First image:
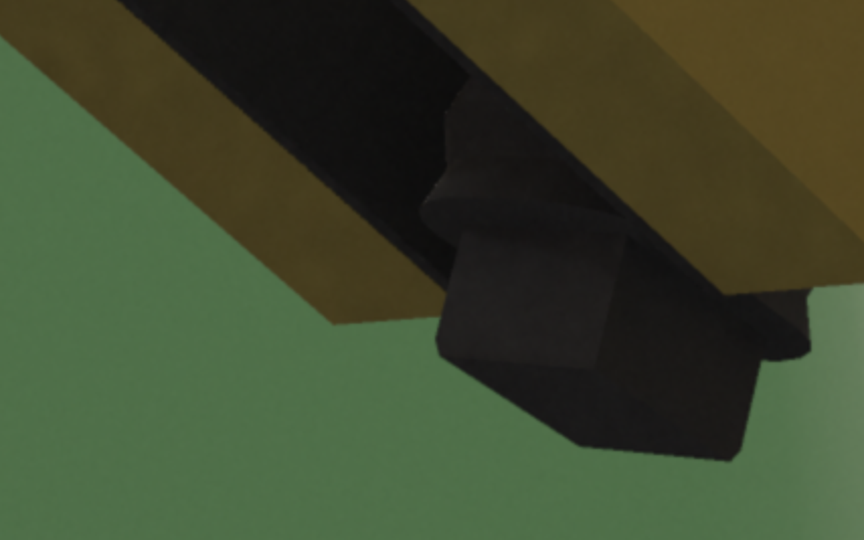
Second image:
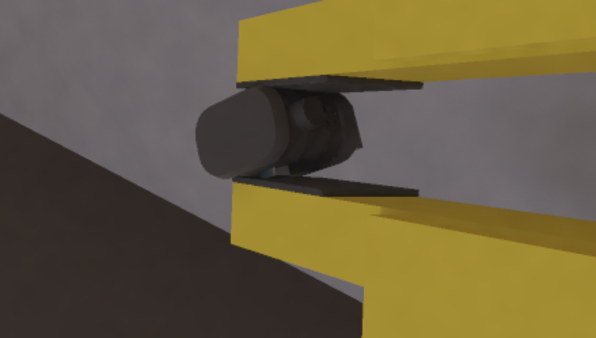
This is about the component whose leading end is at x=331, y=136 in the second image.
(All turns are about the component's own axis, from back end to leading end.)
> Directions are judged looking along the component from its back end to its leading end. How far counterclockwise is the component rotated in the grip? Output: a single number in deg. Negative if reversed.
18.8
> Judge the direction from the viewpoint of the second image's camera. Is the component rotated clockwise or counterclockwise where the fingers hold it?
counterclockwise
